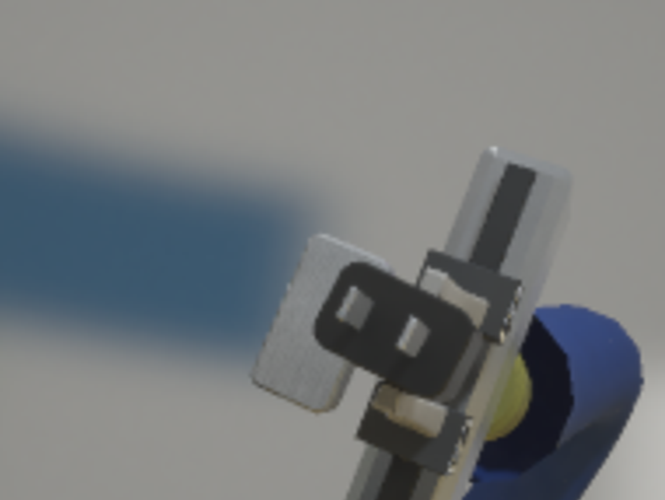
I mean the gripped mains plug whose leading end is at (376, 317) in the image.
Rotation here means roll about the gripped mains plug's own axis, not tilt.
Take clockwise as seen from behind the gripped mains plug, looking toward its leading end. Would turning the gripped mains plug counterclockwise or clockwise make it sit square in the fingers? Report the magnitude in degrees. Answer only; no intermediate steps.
5.6 deg clockwise
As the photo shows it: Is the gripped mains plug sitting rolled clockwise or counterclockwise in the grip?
clockwise
